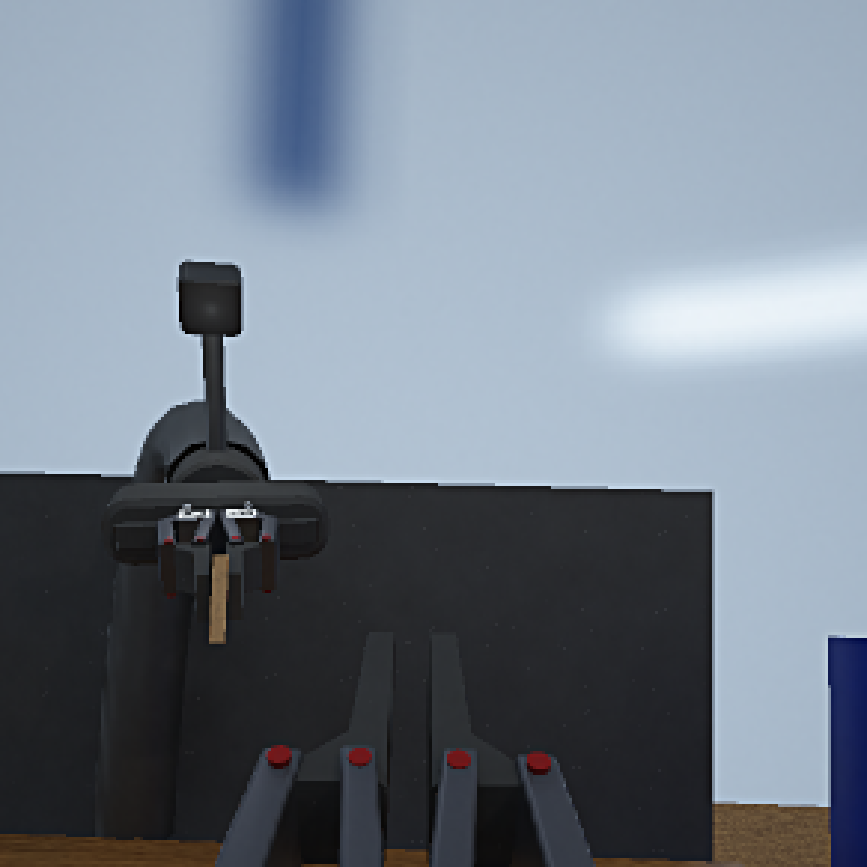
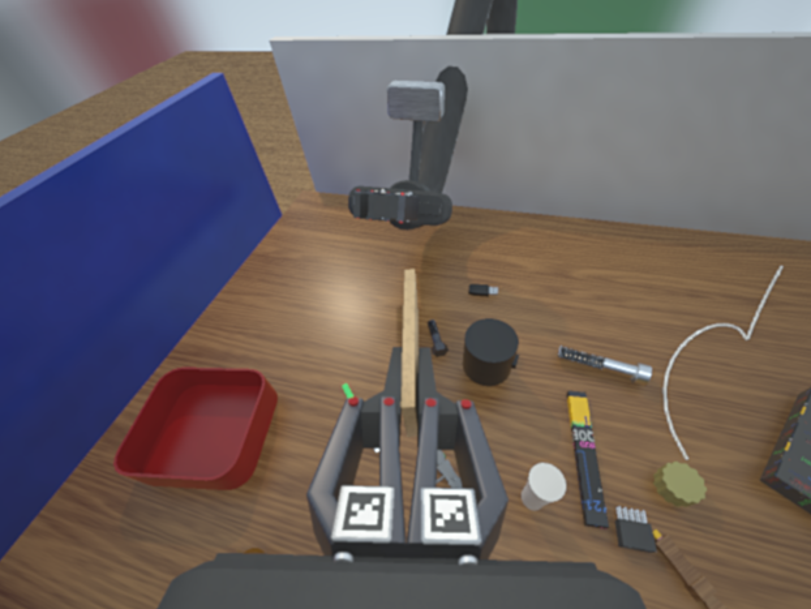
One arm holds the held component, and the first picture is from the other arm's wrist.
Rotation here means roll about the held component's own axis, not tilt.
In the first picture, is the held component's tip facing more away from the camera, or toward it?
Toward

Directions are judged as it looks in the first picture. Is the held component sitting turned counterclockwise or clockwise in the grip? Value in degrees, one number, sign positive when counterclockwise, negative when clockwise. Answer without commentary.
-5

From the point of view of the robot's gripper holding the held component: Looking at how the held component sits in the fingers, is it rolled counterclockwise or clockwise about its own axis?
Counterclockwise
